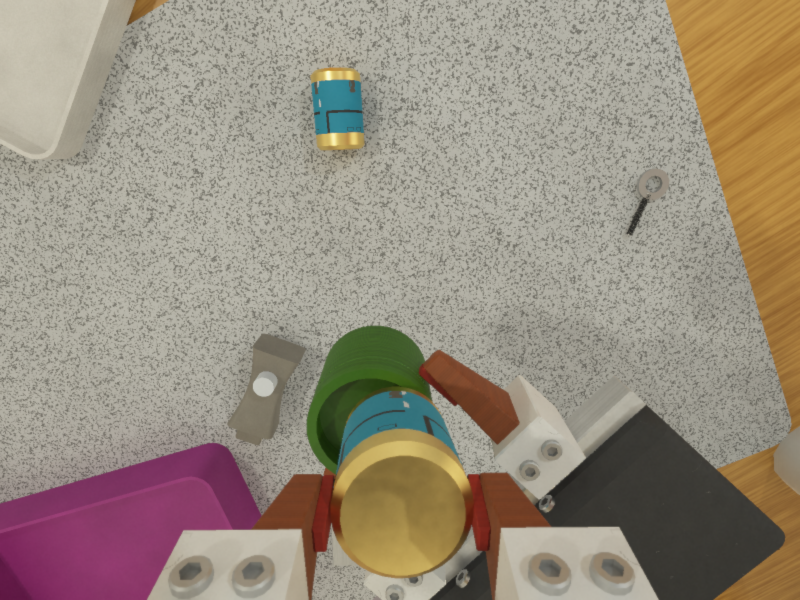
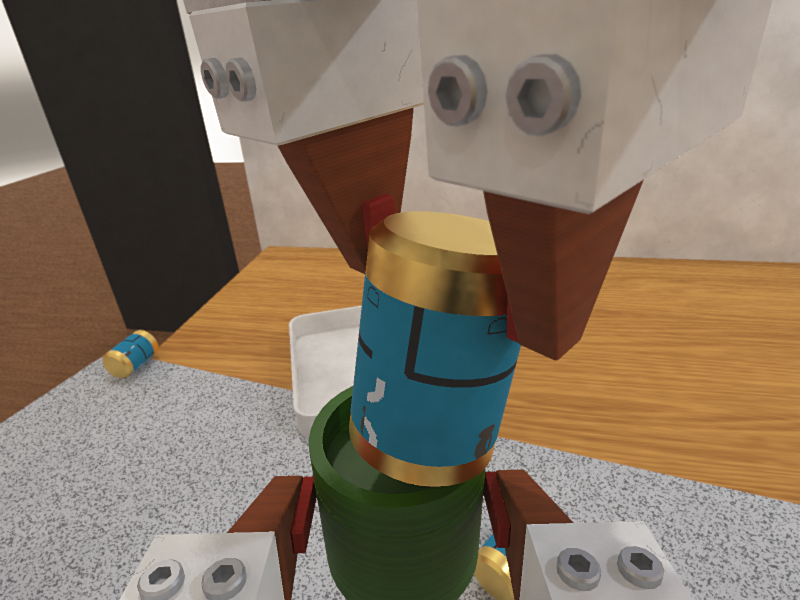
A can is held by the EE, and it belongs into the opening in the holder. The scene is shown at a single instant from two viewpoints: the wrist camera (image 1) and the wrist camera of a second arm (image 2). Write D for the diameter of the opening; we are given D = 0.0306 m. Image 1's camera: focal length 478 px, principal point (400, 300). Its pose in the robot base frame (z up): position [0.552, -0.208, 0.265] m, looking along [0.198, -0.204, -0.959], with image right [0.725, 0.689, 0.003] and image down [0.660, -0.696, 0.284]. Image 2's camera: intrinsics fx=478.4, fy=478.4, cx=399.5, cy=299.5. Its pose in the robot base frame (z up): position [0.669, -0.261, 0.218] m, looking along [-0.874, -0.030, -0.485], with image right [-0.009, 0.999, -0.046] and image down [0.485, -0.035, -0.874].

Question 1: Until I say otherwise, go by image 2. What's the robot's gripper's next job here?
Swing the can's tail end 9.0 degrees left and 5.9 degrees towards the camera, pivoting on its leading end. Shift the can 4 mm left and 5 mm away from the camera. Then slide it straight in.
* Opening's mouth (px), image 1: (371, 428)
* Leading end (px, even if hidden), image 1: (394, 433)
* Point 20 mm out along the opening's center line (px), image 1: (367, 473)
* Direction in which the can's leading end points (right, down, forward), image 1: [-0.05, -0.09, 0.99]
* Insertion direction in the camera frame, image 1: [-0.02, -0.27, 0.96]
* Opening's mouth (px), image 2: (397, 430)
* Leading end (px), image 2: (419, 440)
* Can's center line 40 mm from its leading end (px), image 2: (455, 240)
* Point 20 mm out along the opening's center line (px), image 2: (394, 350)
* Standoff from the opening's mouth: 2 mm
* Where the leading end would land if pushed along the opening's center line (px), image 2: (419, 448)
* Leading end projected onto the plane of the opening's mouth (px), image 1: (394, 429)

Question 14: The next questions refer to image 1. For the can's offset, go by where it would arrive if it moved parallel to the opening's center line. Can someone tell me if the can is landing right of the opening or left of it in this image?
It's landing right of it.

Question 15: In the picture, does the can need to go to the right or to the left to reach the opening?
It needs to go to the left.
